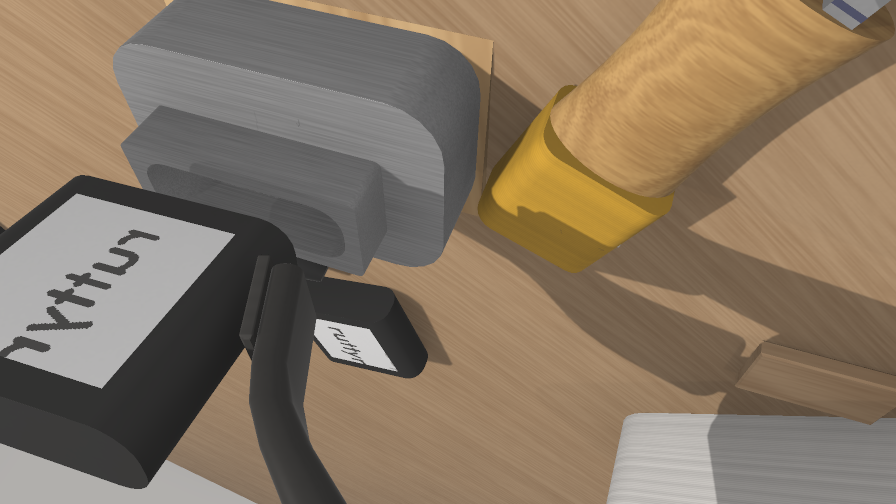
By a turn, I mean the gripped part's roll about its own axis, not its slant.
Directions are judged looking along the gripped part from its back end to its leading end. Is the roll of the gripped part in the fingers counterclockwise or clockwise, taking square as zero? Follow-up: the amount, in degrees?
3° clockwise
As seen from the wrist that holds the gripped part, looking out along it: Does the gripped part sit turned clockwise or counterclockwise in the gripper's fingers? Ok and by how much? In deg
3° clockwise
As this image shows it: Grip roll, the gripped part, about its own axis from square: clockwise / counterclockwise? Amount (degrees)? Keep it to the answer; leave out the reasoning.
3° clockwise
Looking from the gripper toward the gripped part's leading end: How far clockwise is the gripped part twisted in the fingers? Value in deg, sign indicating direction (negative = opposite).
3
